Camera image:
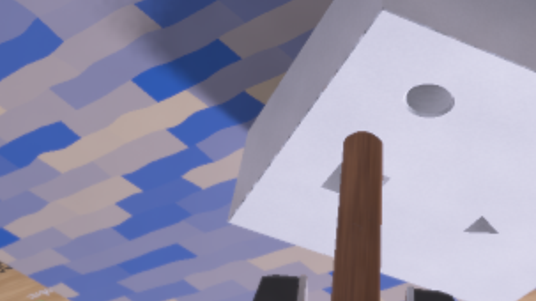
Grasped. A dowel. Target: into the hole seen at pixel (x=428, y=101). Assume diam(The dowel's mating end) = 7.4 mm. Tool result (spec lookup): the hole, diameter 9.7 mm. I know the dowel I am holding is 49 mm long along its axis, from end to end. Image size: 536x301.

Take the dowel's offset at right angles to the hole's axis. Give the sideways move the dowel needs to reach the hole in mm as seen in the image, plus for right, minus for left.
+12.9 mm

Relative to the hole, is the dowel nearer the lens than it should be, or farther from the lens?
Nearer
